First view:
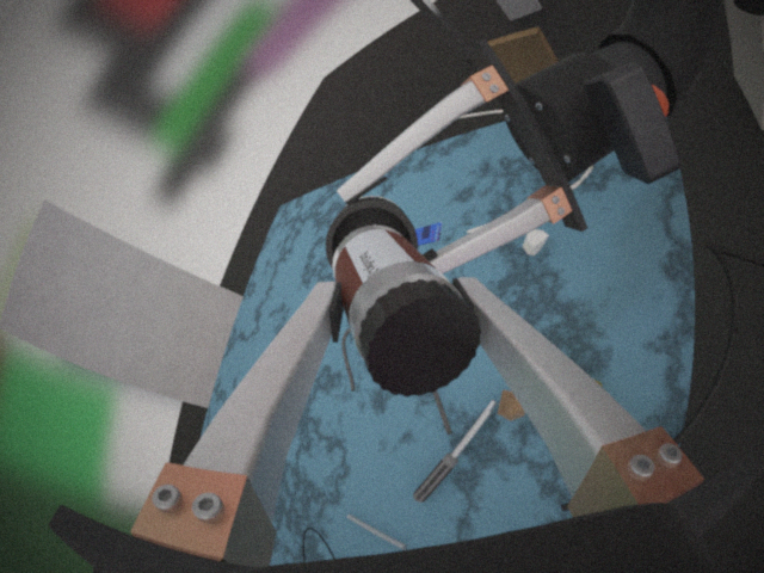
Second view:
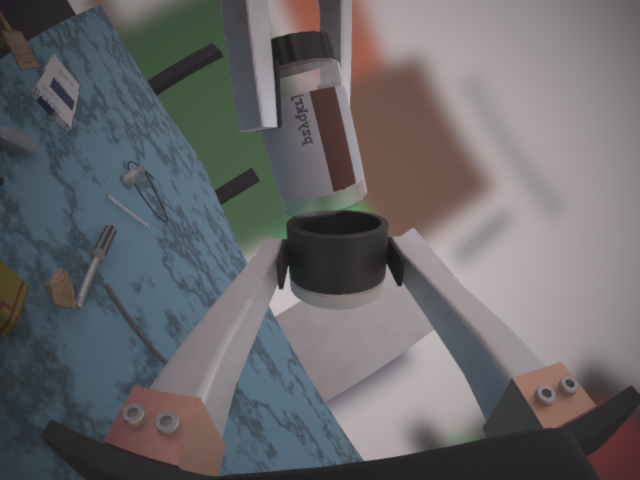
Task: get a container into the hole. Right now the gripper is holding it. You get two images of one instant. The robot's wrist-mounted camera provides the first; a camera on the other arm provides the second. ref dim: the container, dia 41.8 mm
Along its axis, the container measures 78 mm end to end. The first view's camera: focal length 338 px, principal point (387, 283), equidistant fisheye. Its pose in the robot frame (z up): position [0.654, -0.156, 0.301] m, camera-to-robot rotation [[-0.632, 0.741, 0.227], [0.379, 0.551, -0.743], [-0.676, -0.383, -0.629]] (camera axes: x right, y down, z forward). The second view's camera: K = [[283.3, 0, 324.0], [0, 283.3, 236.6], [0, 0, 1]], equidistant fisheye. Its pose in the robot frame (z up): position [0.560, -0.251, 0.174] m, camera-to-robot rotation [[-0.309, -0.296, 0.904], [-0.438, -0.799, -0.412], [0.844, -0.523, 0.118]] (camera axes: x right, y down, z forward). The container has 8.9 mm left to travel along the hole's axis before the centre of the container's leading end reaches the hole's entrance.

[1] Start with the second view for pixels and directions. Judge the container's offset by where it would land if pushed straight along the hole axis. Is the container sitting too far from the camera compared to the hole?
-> Yes
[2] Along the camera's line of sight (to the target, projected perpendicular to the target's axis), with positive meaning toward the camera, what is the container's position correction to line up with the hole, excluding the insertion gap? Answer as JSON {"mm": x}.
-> {"mm": 3.1}
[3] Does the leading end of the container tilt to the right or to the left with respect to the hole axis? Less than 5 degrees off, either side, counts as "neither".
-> Right
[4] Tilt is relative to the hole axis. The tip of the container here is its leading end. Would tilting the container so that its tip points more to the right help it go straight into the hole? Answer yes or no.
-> no
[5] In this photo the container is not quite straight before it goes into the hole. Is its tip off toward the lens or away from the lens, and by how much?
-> Away from the lens, 8°
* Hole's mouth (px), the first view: (371, 247)
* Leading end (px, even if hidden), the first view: (372, 263)
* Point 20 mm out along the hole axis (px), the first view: (371, 256)
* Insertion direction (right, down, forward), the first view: [-0.04, -0.32, 0.95]
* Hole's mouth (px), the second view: (337, 221)
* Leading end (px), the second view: (325, 202)
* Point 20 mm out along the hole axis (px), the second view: (337, 180)
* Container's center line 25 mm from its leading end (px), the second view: (313, 153)
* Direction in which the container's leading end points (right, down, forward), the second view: [0.23, 0.87, 0.43]
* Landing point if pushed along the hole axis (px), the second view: (326, 219)
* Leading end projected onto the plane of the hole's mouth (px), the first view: (372, 258)
